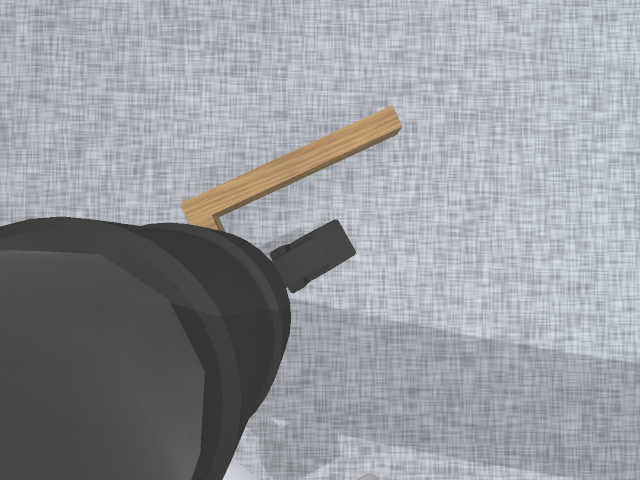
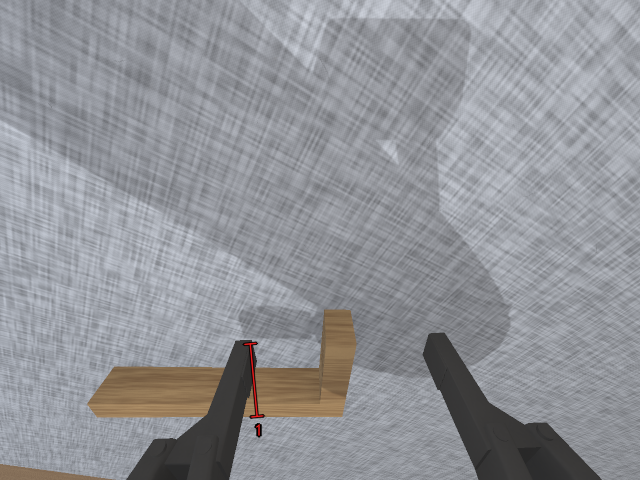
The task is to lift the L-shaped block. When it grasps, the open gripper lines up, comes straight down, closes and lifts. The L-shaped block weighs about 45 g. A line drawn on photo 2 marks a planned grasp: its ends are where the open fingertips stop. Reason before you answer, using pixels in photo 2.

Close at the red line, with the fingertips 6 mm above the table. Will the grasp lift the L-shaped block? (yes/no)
Open fingertips: (257, 416) and (250, 343)
Way in: clear.
The fingers overlap it by 17 mm from their tips.
Width at the pads: 15 mm
Once gripped, the pads press on it head-on.
Weight: about 45 g
Center of mass: (254, 382), 10 mm horizontally from the middle of where it's gripped
The pads can hold that.
Answer: yes
